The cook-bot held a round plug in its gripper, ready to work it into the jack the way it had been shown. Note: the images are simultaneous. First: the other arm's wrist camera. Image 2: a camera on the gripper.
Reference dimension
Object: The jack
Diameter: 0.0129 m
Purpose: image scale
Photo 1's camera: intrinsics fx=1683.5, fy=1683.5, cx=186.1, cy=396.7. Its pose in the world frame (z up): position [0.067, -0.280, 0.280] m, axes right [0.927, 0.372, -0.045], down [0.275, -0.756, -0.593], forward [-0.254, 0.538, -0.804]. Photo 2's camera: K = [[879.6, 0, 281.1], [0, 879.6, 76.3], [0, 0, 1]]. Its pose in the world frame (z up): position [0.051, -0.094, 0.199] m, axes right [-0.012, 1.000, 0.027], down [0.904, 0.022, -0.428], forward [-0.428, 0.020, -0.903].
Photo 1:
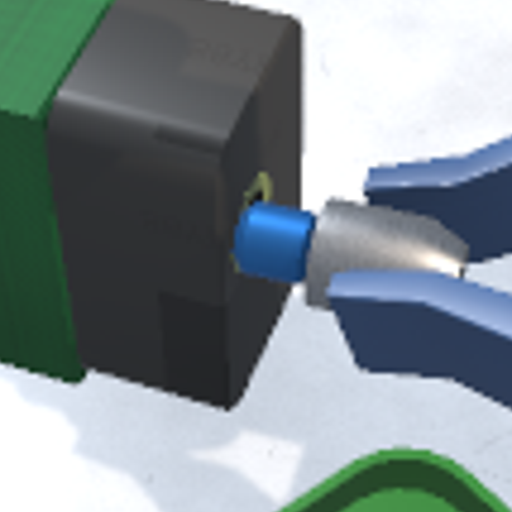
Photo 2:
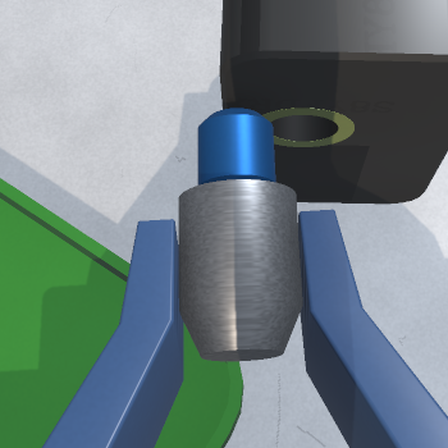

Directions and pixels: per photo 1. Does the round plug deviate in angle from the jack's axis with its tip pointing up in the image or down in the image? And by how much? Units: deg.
Down, 2.8 degrees
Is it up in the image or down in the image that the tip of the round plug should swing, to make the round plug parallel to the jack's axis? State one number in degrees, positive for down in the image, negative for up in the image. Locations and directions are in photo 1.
-2.8
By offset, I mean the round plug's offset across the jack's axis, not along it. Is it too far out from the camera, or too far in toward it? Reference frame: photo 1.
Too far in toward the camera, 15.6 mm.
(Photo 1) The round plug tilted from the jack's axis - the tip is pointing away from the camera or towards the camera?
Towards
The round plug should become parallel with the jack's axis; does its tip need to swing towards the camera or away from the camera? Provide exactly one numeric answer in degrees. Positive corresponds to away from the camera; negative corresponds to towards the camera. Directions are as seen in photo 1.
2.3
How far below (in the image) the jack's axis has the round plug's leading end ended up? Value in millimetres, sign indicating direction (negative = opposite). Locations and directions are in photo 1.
2.5
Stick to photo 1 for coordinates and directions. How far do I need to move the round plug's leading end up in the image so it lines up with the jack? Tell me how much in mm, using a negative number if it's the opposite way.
2.5
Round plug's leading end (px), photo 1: x=240, y=234
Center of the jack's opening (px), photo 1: x=251, y=223
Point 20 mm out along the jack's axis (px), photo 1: x=356, y=251
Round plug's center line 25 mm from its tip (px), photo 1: x=382, y=265
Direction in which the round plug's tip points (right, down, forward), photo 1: [-0.95, -0.23, 0.22]
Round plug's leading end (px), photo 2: x=235, y=118
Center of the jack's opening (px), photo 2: x=302, y=128
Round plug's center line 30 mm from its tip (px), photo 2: x=240, y=298
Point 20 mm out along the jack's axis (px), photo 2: x=302, y=237
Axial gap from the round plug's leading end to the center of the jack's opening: 2.6 mm
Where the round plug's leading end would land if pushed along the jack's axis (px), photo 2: x=235, y=104
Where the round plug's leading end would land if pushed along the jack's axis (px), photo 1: x=226, y=231
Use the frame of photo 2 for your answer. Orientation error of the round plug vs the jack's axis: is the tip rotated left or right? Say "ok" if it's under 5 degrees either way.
ok
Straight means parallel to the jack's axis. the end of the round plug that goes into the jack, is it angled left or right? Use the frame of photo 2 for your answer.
left
